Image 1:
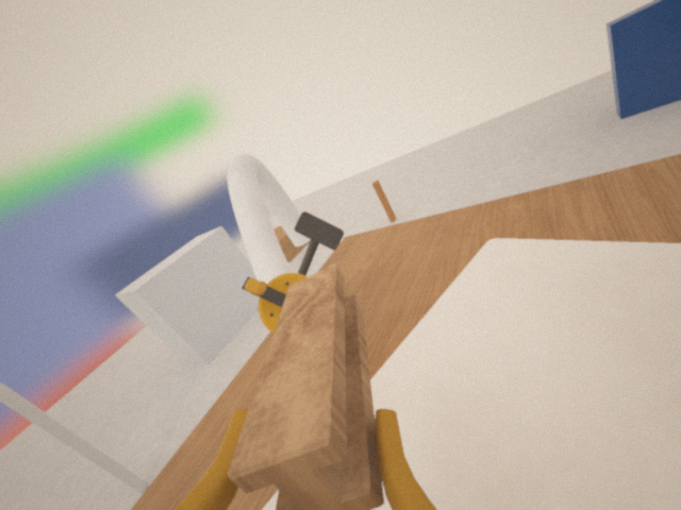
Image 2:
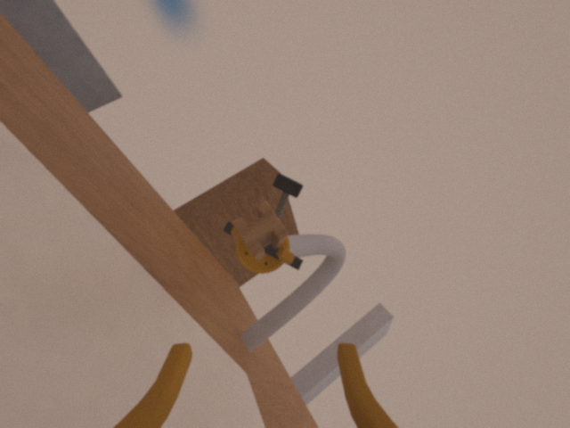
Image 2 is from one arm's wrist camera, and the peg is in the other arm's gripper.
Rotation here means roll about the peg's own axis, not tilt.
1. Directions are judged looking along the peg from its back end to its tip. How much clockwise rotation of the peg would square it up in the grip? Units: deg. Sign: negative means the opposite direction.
+28
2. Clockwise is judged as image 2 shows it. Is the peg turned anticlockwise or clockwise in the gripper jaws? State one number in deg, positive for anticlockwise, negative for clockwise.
-28
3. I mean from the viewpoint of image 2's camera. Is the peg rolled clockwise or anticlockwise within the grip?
clockwise
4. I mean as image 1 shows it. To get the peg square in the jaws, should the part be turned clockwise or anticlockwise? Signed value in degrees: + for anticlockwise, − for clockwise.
-28
